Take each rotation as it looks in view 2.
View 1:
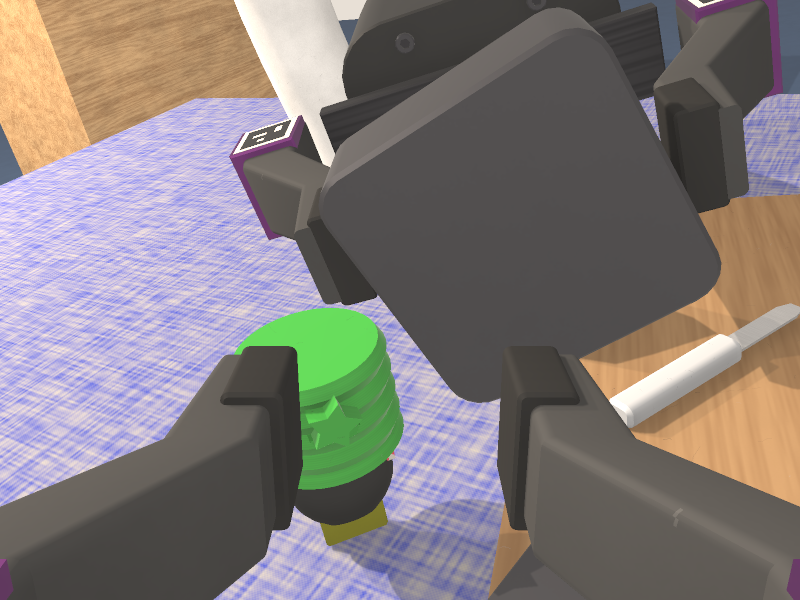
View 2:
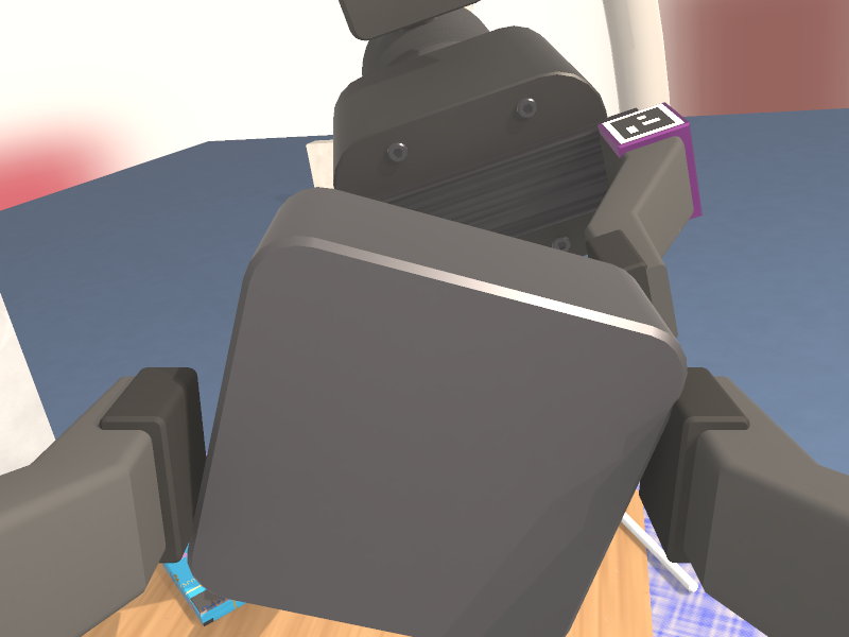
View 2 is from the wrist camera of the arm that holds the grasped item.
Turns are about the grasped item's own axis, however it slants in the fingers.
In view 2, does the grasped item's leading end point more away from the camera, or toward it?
Away
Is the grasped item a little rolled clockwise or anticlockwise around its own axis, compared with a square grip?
Clockwise
